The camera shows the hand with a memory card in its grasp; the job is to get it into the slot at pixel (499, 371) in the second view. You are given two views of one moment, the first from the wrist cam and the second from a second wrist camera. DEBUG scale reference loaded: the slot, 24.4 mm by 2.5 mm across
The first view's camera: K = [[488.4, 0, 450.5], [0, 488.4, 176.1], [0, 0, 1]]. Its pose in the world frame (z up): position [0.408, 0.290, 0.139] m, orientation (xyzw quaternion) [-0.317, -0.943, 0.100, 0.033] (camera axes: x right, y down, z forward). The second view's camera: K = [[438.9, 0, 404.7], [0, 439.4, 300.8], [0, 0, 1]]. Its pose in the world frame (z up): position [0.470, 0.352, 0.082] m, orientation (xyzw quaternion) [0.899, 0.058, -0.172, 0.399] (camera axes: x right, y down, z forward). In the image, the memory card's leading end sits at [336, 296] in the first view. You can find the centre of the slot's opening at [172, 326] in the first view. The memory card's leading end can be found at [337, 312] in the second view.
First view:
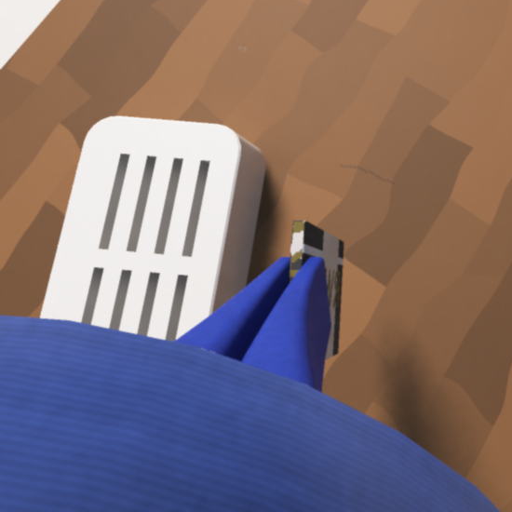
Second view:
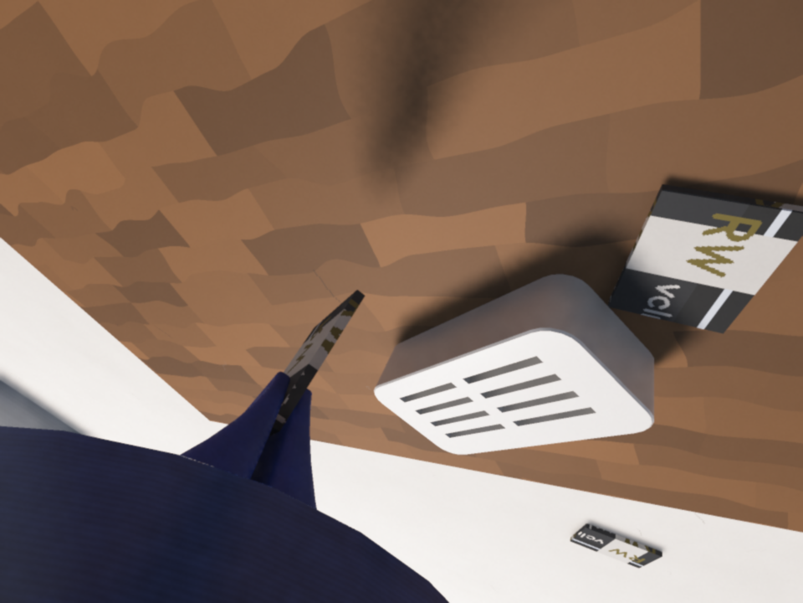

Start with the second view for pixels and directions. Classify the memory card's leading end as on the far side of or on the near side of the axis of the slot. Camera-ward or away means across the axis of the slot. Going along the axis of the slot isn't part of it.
Near side

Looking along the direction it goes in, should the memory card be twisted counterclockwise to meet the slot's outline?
No.

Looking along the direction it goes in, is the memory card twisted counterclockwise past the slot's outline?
Yes.

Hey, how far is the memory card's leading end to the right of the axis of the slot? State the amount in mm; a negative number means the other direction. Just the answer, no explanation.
-41

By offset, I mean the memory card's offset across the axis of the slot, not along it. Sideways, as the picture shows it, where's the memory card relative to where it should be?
Too far left

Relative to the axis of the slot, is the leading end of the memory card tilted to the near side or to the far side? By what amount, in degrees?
1 degree to the near side

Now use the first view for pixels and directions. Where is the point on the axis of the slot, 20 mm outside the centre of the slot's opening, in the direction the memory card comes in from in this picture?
[116, 336]

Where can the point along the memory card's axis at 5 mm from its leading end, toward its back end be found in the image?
[331, 296]

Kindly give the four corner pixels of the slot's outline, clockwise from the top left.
[177, 274], [188, 275], [167, 381], [156, 380]

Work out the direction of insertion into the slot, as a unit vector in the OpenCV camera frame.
[0.00, 0.21, 0.98]

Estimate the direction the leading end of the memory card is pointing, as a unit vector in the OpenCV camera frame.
[-0.01, 0.24, 0.97]

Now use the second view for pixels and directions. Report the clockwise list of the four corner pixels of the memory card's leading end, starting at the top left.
[314, 327], [357, 288], [365, 295], [321, 332]

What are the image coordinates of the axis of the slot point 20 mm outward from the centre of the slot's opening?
[479, 443]

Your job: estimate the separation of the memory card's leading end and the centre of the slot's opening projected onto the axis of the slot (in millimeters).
10

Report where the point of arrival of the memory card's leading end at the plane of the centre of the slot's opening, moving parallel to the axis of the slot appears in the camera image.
[356, 283]

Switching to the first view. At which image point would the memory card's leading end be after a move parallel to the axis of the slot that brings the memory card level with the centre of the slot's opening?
[346, 294]
